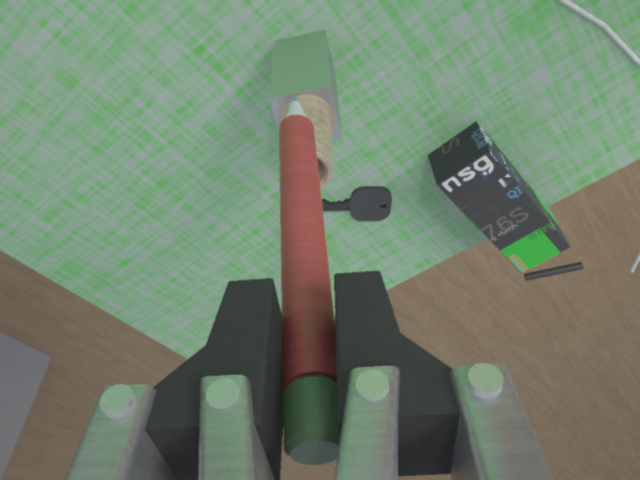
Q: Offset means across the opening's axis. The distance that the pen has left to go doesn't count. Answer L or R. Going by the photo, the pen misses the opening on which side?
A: L

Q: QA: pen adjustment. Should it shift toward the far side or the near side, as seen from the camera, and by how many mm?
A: Far side, 31 mm

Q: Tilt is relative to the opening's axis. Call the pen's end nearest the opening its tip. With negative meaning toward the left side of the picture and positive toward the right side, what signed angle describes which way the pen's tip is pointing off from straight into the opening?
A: -2.3°
